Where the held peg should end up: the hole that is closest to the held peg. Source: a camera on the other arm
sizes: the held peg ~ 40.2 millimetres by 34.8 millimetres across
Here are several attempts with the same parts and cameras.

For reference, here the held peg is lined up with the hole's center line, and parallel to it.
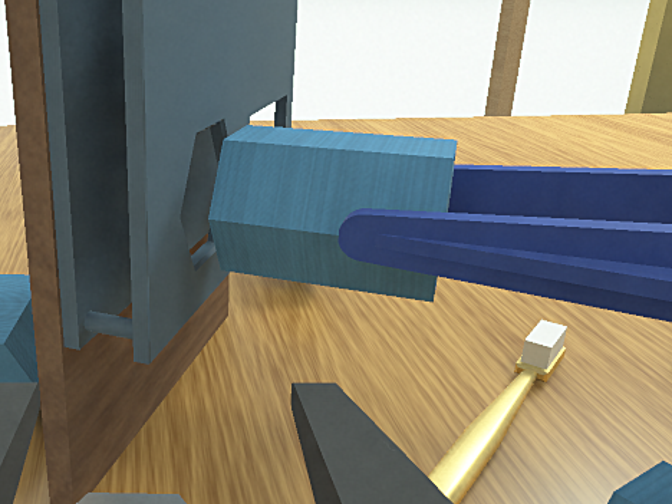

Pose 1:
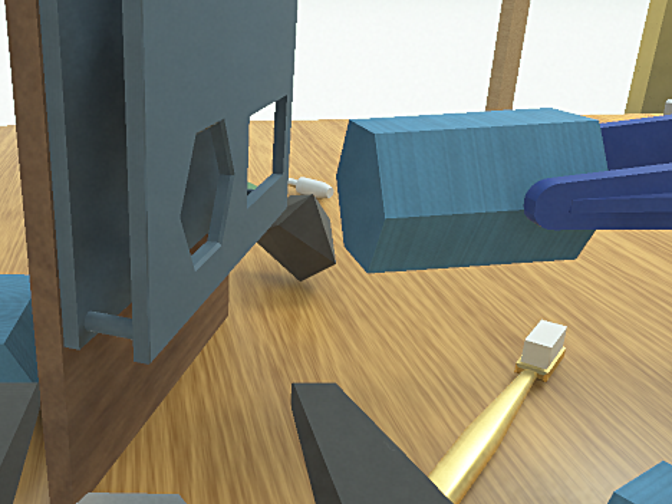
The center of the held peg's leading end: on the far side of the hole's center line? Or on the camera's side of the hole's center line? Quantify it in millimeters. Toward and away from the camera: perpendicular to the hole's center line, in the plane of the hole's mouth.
far side, 1.6 mm

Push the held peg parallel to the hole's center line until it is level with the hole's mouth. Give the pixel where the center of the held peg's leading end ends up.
(213,180)

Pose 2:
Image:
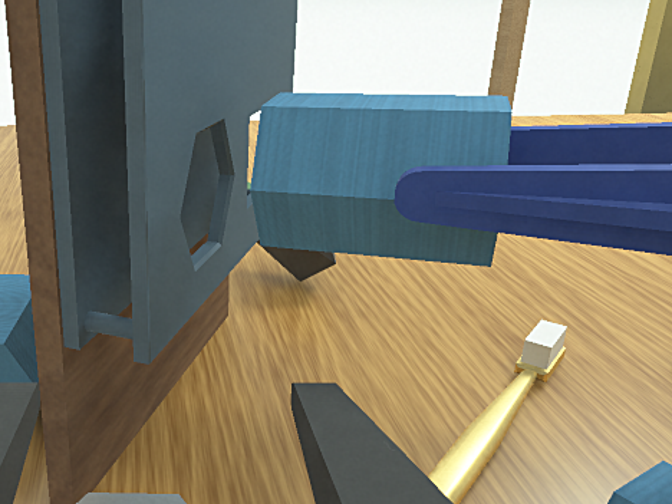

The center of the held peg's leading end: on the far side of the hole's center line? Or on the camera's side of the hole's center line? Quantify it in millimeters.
camera's side, 4.8 mm

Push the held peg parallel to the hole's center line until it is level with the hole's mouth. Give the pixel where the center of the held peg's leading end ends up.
(207,162)

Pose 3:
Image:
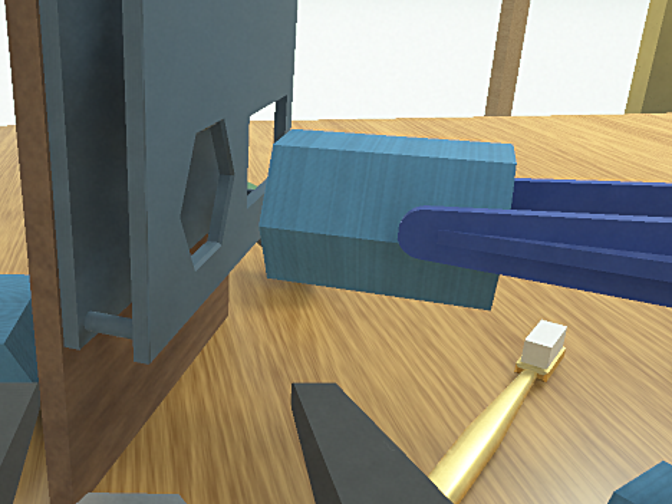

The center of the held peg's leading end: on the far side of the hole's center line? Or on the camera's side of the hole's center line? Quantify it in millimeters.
camera's side, 0.1 mm

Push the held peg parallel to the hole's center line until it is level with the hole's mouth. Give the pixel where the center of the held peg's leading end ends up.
(209,194)

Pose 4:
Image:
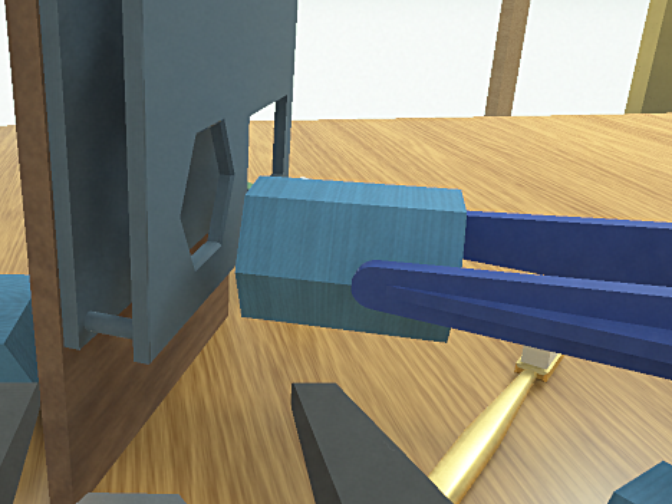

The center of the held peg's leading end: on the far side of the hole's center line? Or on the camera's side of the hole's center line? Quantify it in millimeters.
far side, 9.0 mm

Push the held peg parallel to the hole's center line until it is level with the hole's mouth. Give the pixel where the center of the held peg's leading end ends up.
(214,240)

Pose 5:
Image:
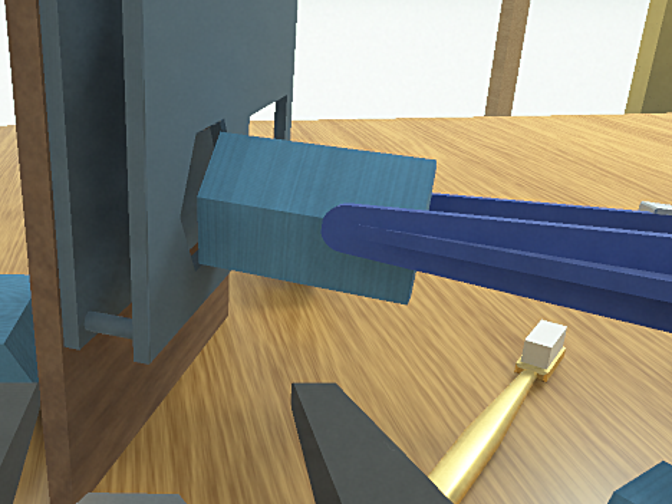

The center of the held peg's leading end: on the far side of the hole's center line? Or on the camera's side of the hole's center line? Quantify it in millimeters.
far side, 3.6 mm

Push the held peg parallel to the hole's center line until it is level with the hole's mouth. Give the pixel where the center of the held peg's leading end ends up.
(213,198)

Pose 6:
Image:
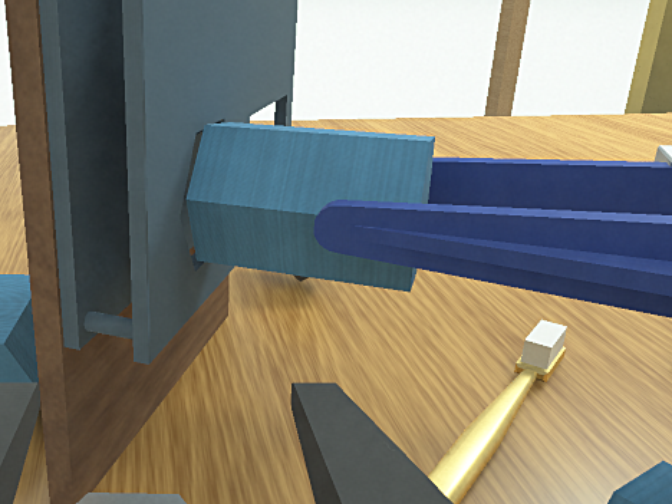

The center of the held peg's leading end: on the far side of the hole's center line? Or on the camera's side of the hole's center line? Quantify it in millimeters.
camera's side, 2.3 mm

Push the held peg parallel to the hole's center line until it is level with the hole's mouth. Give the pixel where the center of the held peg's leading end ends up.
(207,189)
